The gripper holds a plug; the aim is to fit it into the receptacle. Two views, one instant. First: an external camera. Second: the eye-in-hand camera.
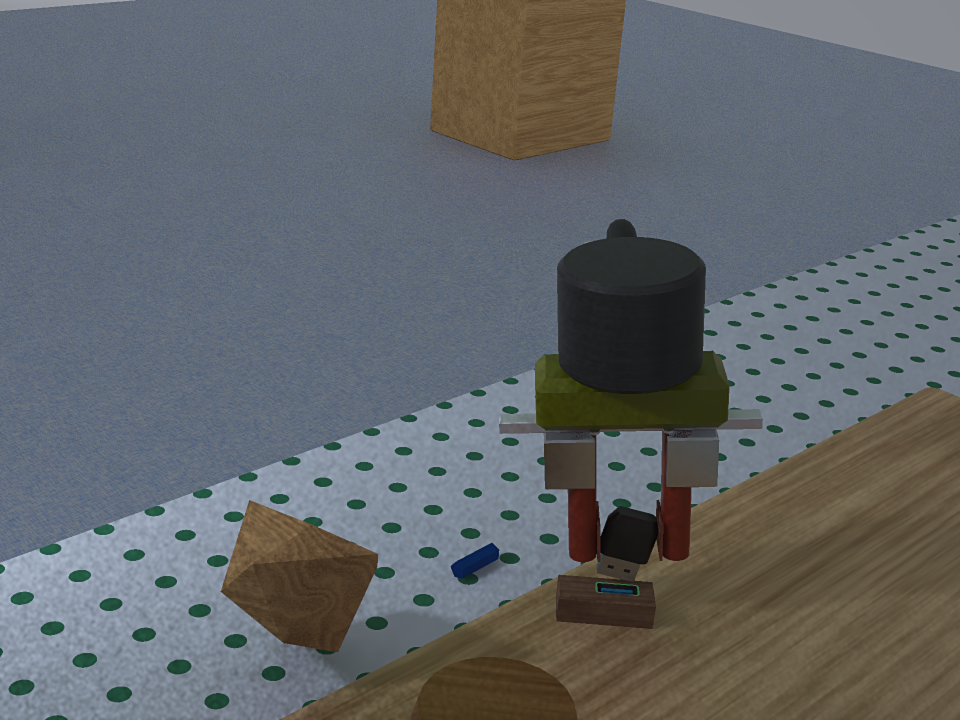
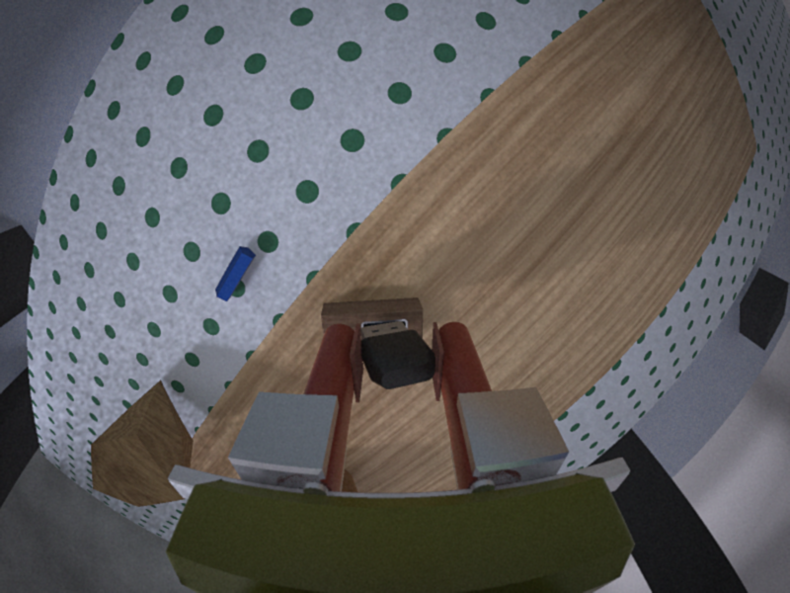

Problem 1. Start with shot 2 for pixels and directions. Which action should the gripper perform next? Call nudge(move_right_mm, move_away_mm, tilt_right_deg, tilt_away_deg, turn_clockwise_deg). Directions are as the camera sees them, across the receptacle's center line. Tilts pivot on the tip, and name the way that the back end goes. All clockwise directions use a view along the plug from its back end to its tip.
nudge(1.4, 3.3, -11, 0, 0)
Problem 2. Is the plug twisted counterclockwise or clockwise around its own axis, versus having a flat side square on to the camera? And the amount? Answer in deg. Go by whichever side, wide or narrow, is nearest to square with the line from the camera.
clockwise, 24.1 deg
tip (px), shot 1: (614, 574)
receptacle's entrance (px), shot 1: (617, 589)
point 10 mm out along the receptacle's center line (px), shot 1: (619, 572)
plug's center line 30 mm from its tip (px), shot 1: (633, 524)
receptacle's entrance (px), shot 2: (384, 329)
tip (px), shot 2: (381, 330)
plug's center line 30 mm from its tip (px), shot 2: (403, 367)
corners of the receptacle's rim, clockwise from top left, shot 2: (363, 323), (405, 320), (405, 334), (364, 337)
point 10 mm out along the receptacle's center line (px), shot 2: (386, 340)
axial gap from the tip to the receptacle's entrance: 6.4 mm
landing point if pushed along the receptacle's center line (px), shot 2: (380, 323)
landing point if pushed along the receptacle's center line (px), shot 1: (613, 585)
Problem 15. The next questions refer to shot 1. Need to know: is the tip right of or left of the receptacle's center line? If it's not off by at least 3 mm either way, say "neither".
neither
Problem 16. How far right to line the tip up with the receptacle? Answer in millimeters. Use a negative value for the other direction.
2.1
